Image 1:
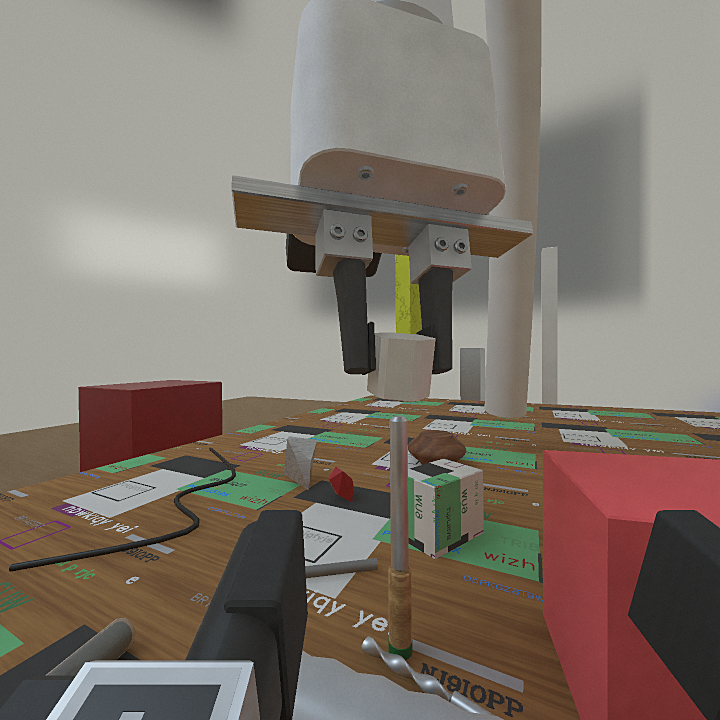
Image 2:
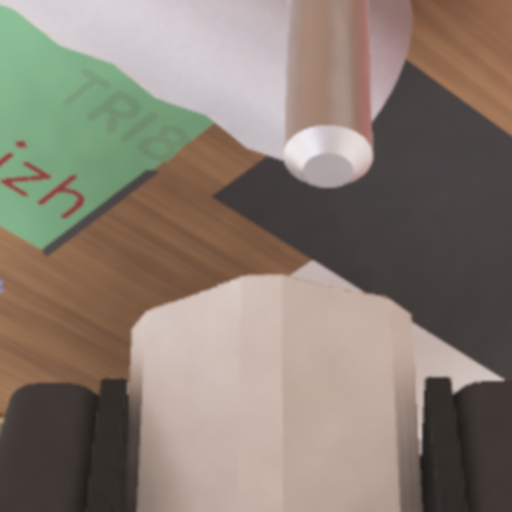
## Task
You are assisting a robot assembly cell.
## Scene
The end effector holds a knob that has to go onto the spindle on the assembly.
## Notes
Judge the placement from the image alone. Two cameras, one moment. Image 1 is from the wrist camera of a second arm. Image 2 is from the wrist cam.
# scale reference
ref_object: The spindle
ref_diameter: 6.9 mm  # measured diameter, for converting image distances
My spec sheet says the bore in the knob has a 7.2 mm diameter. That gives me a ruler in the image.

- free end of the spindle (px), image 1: (398,416)
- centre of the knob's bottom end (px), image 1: (397,392)
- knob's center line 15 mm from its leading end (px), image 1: (401,352)
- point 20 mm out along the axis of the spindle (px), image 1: (398,365)
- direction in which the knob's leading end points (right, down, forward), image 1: [-0.07, 0.98, 0.18]
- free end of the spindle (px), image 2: (328,170)
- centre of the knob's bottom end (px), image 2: (276,344)
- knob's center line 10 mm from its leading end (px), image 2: (277,469)
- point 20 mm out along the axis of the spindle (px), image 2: (327,386)
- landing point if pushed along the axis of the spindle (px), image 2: (279,241)
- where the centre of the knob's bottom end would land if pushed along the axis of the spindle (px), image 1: (398,420)
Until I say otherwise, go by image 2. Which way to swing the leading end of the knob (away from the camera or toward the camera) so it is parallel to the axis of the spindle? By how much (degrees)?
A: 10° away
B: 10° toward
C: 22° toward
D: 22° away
A
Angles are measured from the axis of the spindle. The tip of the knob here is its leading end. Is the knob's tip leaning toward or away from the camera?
It's leaning toward the camera.
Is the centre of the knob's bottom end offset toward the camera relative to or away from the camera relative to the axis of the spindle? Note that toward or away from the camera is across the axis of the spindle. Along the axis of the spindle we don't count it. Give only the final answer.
away
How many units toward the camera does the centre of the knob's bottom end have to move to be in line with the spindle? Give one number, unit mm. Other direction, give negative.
8.6
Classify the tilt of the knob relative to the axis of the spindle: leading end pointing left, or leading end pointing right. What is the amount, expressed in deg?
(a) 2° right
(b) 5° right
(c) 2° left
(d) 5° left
c
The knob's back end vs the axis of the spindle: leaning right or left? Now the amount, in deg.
2° right
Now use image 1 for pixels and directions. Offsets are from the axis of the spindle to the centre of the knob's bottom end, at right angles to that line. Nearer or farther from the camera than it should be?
nearer
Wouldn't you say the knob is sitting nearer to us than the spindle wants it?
Yes
